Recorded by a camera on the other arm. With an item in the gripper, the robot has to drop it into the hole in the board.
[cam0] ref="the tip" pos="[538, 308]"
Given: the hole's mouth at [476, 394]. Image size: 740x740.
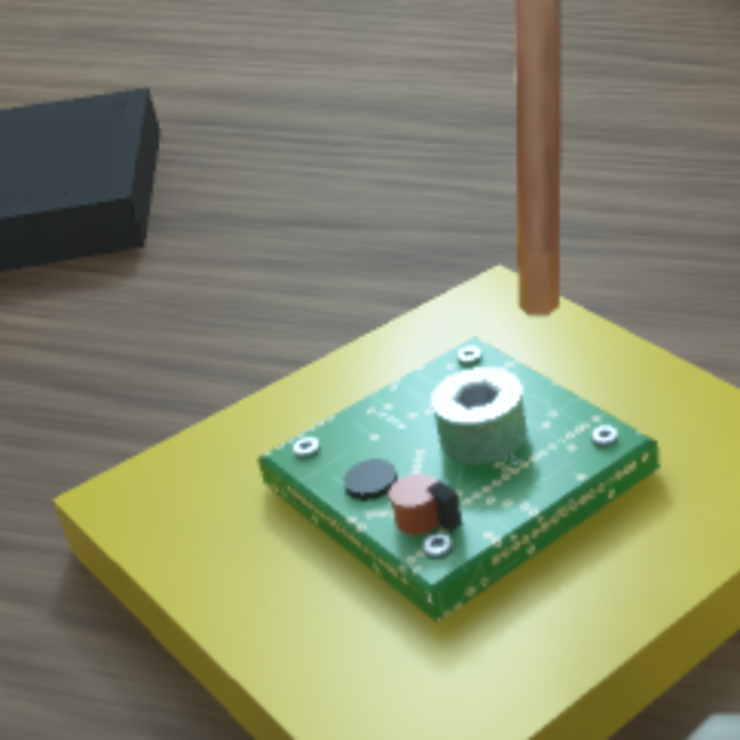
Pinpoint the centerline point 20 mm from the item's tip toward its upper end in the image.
[538, 176]

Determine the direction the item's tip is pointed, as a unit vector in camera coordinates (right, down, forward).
[-0.05, 0.89, 0.46]

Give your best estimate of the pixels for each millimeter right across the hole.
6.9

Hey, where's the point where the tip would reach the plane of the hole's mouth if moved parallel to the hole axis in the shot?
[552, 411]

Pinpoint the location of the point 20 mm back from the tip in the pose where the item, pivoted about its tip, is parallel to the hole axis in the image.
[521, 180]

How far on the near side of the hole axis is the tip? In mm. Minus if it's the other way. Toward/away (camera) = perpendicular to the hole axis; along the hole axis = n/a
7.1

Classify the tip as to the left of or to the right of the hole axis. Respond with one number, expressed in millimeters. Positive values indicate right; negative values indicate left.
10.4

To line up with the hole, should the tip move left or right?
Left

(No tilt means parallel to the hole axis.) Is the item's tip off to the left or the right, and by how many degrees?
The left, 6°

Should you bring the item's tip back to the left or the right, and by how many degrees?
The right, 6°

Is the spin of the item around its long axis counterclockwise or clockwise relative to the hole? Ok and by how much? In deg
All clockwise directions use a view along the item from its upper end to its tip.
Hard to tell from this view: somewhere between 40 degrees clockwise and 8 degrees clockwise. A closer look or another angle would help.
